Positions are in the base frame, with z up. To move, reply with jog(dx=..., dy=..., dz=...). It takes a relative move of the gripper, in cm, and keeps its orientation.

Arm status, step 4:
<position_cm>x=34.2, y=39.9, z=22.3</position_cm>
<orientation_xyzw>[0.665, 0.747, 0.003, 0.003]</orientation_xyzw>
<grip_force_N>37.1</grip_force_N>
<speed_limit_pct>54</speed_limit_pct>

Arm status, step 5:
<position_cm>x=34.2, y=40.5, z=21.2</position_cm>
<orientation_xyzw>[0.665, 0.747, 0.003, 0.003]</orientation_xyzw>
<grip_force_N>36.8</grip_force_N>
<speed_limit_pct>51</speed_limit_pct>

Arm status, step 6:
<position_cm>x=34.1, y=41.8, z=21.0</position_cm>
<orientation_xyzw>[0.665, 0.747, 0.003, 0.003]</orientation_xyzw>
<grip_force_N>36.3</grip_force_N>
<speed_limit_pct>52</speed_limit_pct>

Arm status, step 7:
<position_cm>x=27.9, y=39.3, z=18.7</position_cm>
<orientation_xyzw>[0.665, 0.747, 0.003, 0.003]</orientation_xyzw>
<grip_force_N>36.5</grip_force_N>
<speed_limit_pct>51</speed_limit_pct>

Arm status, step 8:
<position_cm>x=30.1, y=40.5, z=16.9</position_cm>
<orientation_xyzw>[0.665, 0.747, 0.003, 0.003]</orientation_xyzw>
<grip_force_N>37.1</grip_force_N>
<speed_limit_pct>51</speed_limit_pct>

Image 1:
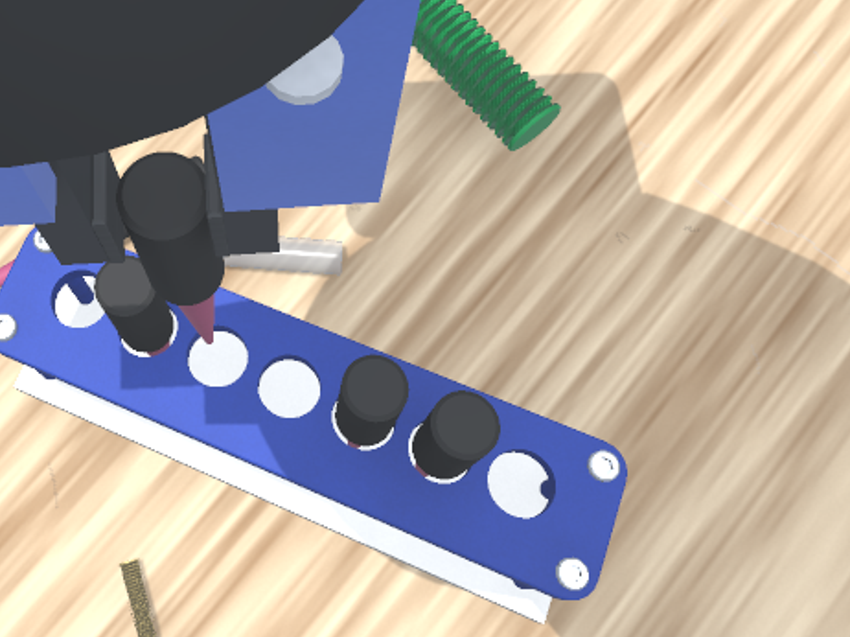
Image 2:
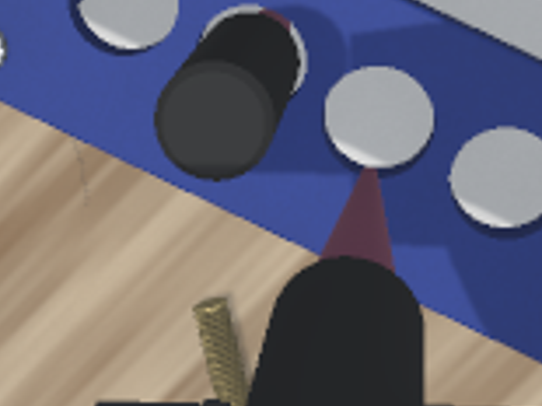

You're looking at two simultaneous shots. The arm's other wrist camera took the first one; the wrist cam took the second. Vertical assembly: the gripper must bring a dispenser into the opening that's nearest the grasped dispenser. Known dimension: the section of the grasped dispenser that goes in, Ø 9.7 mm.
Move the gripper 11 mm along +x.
jog(dx=1.1, dy=0.0, dz=0.0)
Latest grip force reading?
37.1 N
